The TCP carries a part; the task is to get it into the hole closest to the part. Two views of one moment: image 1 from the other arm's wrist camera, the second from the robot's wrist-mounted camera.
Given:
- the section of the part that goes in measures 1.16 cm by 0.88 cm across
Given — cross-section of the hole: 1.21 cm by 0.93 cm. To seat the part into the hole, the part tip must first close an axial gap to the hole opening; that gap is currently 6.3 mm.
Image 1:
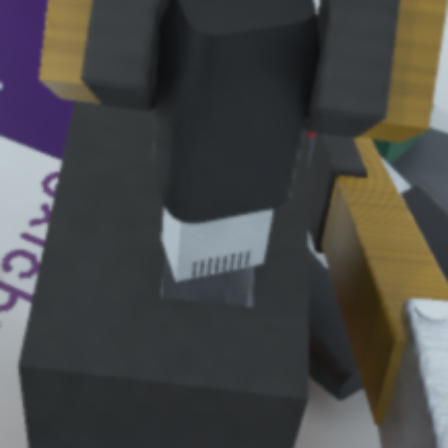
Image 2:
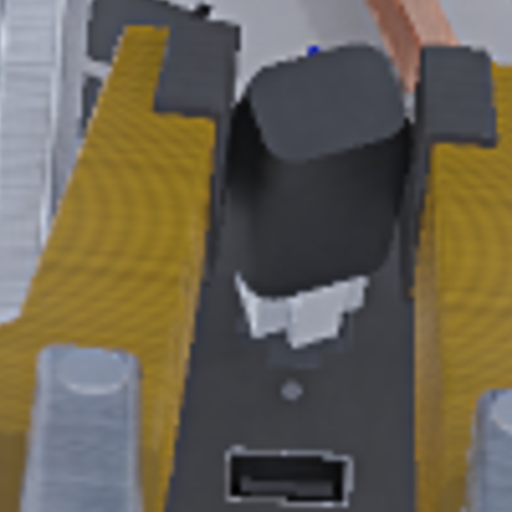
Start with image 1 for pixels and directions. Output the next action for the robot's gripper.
Roll the part 21° clockwise, as seen from its rear end. Then guide it straight in.
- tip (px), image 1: (211, 252)
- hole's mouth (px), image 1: (208, 280)
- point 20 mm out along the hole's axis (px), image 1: (219, 187)
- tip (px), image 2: (298, 294)
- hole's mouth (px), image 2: (295, 316)
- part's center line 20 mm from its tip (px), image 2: (309, 216)
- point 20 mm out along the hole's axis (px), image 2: (306, 243)
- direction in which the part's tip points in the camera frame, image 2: [-0.08, 0.48, 0.87]
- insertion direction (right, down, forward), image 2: [-0.08, 0.47, 0.88]
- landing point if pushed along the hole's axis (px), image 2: (295, 316)
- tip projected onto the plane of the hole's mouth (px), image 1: (208, 279)
